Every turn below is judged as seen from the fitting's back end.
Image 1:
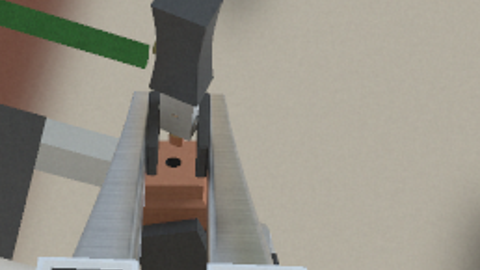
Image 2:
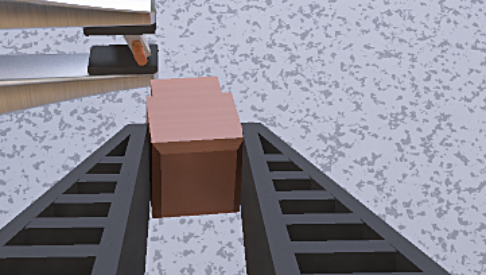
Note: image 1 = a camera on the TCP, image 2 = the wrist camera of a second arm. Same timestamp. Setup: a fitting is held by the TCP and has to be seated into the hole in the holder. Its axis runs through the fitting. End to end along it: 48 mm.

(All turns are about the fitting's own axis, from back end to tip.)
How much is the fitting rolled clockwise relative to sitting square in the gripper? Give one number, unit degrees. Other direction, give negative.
23

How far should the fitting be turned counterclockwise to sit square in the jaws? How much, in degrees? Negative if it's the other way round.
23
